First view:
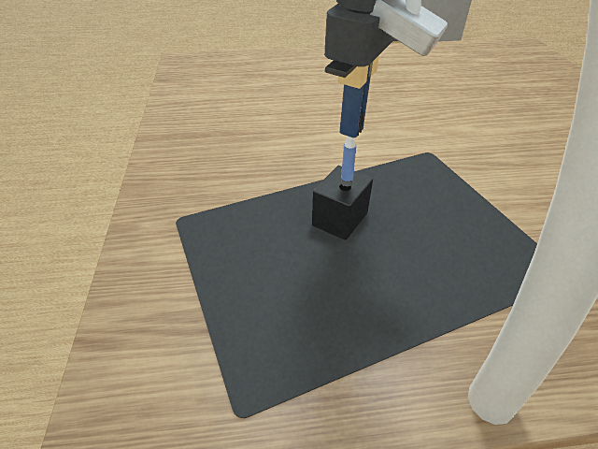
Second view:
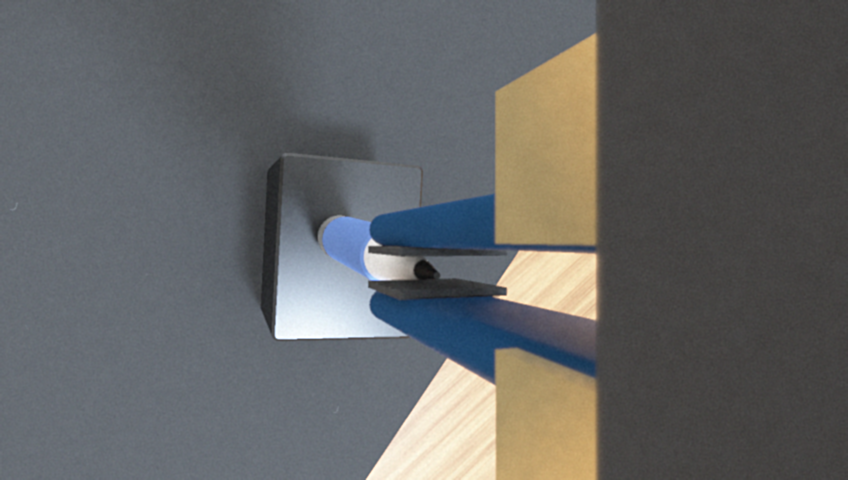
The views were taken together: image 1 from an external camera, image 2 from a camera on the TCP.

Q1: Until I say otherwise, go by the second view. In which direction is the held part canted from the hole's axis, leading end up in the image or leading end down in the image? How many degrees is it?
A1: Up, 3.3°
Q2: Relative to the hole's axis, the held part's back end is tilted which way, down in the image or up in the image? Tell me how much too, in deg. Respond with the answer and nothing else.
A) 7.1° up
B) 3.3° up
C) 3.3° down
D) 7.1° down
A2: C
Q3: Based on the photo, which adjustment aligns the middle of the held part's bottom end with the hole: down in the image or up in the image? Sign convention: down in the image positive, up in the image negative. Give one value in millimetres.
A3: 0.5
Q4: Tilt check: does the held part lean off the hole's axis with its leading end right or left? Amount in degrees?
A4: Left, 2.2°
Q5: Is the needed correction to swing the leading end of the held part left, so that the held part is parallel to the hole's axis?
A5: No
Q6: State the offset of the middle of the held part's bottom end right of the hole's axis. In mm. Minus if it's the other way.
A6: -1.6
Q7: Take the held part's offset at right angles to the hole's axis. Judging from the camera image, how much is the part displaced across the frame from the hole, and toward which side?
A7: 1.6 mm toward the left
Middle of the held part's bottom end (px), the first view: [346, 183]
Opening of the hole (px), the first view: [345, 187]
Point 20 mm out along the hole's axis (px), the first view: [346, 175]
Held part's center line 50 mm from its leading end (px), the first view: [349, 151]
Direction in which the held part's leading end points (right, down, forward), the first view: [0.00, 0.77, 0.64]
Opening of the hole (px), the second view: [339, 237]
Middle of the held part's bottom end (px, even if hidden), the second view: [338, 236]
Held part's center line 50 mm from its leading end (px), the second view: [378, 252]
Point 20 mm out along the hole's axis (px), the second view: [350, 239]
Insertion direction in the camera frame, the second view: [-0.35, -0.04, 0.94]
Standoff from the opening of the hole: 7.4 mm
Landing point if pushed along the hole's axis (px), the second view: [335, 236]
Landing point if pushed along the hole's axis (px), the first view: [346, 187]
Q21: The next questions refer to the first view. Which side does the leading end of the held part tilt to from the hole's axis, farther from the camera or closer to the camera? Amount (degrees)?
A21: Closer, 3.9°
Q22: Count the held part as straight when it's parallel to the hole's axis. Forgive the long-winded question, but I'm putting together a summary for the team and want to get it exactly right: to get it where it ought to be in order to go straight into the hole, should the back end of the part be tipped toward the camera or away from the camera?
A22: Toward
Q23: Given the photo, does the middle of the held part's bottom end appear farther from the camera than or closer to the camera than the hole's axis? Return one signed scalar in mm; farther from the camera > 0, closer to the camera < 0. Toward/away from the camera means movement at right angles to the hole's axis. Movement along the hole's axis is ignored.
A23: -1.0
